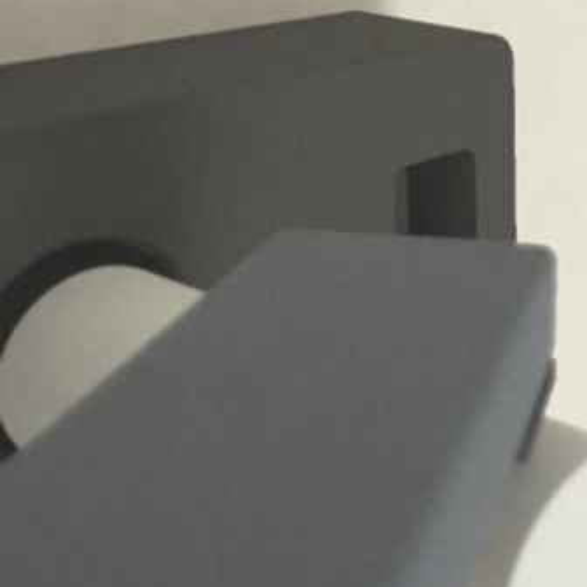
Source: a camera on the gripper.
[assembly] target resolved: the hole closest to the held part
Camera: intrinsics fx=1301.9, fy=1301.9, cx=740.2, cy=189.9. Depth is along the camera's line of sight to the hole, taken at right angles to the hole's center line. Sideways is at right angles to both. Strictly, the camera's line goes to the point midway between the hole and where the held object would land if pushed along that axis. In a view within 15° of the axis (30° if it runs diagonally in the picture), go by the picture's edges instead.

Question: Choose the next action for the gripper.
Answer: It's lined up and straight, so push it straight in.

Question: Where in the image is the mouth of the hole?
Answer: [90, 355]

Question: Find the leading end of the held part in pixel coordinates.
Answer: [99, 366]

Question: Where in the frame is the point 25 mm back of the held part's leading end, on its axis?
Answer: [264, 437]

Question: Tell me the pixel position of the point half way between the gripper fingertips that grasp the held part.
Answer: [419, 484]

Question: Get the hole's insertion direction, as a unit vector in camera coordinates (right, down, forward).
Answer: [-0.85, -0.19, 0.50]

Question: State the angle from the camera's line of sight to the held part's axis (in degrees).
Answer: 38

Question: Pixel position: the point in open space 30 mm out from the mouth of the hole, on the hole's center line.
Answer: [290, 438]

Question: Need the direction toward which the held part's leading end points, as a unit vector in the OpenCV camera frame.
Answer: [-0.85, -0.19, 0.50]

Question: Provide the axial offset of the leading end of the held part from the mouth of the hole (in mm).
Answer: 1.4

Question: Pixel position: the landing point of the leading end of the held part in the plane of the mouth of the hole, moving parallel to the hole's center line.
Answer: [91, 362]

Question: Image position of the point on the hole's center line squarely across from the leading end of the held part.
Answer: [99, 358]

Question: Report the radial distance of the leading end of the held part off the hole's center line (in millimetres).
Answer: 0.9
